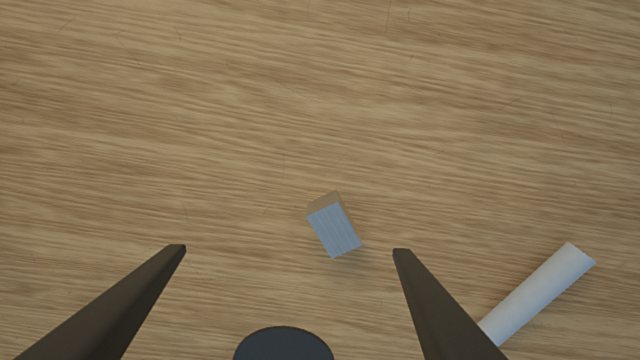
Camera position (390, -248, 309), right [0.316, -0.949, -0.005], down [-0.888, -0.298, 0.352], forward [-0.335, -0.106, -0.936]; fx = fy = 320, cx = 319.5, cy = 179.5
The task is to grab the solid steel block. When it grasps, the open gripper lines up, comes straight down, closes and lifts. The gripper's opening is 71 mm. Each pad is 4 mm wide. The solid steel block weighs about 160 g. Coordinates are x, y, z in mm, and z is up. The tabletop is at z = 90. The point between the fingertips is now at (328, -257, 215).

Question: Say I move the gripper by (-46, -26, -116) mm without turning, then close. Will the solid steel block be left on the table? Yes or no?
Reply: No

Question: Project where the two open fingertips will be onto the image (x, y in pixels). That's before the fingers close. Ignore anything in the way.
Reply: (272, 222) and (368, 224)

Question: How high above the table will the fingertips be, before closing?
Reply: 9 mm
